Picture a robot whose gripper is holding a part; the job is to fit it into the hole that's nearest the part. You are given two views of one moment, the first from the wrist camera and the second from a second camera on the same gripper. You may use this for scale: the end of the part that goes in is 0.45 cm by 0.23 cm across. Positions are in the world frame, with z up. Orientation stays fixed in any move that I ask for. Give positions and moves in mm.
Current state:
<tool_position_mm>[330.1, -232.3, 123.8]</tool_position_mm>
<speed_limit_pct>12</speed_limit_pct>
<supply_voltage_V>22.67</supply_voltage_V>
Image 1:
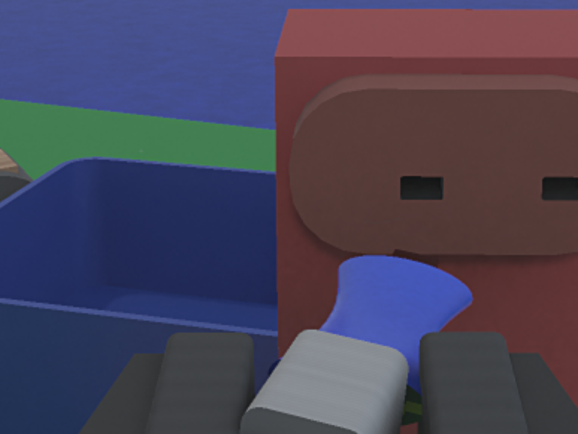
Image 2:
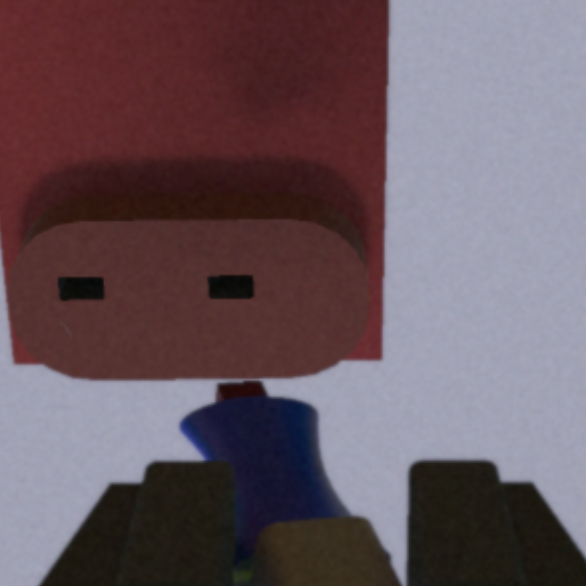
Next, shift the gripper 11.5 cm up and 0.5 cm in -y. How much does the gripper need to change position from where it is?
[0.0, -5.0, 115.0]

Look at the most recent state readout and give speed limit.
12%
